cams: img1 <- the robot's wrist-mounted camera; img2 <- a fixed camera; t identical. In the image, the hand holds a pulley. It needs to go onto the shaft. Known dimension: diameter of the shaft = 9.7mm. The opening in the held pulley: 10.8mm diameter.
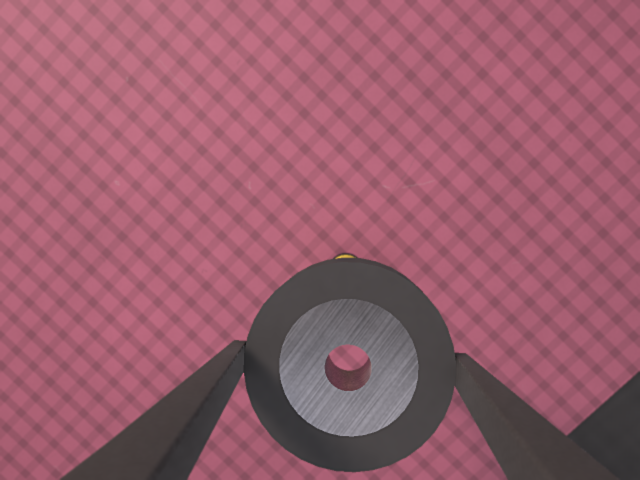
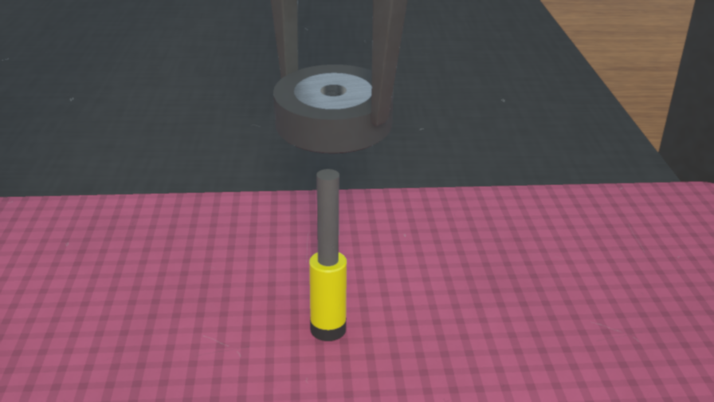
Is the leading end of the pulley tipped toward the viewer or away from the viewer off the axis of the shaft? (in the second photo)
away
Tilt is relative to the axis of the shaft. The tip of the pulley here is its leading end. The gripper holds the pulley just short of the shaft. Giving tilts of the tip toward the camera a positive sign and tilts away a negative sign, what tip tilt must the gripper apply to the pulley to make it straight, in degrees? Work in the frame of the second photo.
+4°
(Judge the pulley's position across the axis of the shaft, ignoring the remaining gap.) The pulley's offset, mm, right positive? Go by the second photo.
2.5 mm
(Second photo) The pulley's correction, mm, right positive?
-2.5 mm
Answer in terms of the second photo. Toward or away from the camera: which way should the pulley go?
Toward the camera
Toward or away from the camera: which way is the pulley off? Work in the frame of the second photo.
Away from the camera
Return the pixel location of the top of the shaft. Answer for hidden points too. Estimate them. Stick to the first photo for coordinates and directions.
[348, 315]
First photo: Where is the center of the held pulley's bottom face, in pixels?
[349, 350]
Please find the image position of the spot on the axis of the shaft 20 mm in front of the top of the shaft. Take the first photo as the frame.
[350, 334]
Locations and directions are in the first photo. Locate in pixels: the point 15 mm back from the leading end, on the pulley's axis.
[348, 367]
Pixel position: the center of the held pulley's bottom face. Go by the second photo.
[334, 123]
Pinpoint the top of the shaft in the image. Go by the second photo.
[328, 174]
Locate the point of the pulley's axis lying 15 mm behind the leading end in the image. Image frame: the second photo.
[333, 91]
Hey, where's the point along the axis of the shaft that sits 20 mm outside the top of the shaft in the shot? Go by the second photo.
[327, 132]
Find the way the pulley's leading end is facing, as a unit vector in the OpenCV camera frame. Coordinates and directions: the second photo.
[0.00, 0.82, 0.57]
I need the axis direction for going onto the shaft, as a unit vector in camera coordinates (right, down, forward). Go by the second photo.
[-0.02, 0.86, 0.52]
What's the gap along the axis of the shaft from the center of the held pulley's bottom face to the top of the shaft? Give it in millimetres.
23.0 mm
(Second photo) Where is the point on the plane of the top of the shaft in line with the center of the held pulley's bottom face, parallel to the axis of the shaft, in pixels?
[333, 172]
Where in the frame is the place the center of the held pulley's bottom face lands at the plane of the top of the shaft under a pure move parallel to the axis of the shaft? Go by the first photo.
[347, 326]
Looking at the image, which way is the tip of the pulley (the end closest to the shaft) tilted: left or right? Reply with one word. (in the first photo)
right
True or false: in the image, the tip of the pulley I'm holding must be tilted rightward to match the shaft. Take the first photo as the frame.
False
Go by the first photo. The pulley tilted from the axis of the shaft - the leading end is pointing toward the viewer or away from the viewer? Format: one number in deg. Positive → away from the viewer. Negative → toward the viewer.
4
